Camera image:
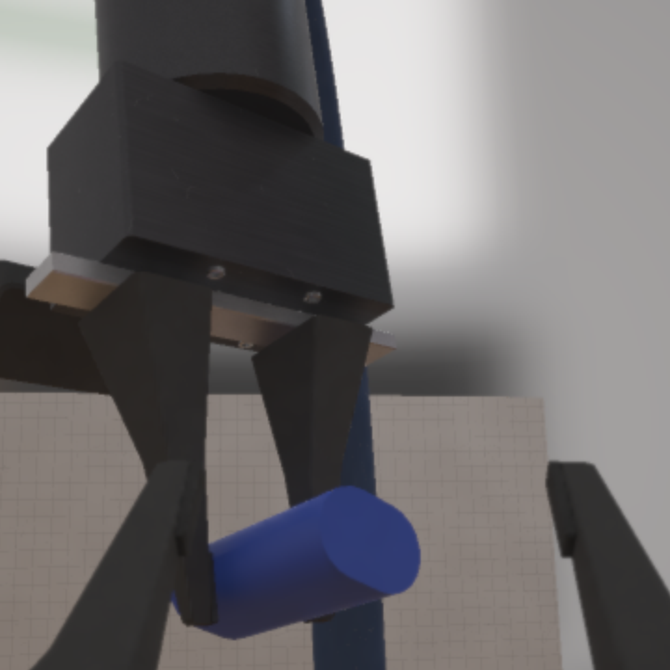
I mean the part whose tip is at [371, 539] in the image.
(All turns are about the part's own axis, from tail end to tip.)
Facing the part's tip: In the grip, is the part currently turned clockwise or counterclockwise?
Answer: Clockwise
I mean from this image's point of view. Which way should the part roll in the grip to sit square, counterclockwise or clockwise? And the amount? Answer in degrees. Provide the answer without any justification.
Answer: Counterclockwise, 20 degrees
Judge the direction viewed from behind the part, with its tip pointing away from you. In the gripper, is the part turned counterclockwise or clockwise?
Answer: Counterclockwise
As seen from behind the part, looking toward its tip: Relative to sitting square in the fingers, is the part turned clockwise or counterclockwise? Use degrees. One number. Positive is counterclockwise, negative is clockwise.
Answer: 20
